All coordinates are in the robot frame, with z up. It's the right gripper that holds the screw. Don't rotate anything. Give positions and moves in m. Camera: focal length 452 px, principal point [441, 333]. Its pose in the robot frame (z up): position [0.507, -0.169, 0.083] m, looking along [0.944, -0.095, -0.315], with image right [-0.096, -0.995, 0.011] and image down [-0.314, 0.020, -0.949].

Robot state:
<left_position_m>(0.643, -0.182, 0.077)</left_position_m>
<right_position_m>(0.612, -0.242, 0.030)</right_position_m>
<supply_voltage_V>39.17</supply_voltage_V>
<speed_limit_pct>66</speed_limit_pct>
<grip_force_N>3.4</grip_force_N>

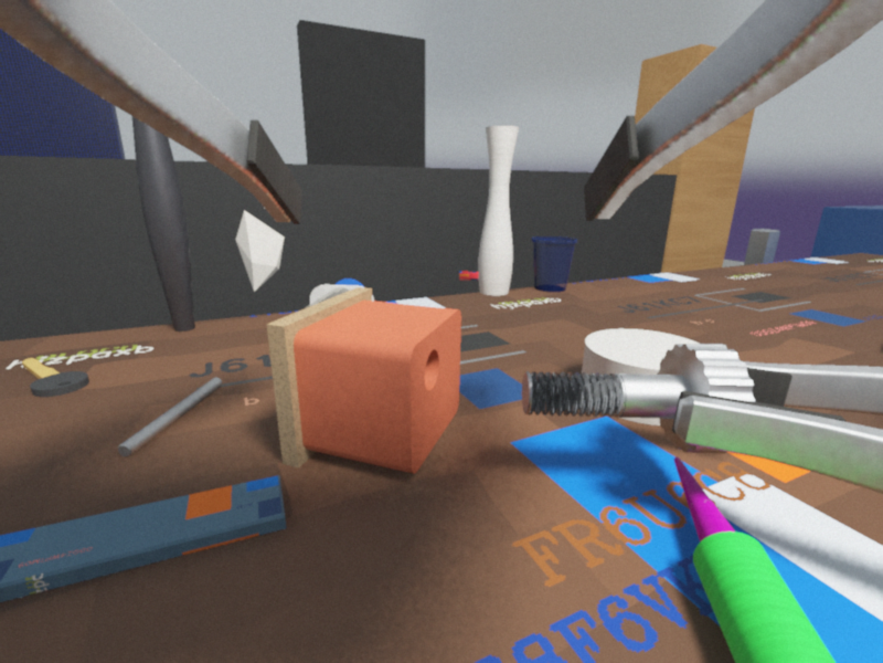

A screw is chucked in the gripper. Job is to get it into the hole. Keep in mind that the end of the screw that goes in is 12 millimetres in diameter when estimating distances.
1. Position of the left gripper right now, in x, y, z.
(0.643, -0.182, 0.077)

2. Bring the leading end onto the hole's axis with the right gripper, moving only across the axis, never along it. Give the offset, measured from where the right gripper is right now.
(0.005, -0.002, 0.000)

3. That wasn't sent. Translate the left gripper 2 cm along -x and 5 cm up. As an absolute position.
(0.623, -0.182, 0.127)
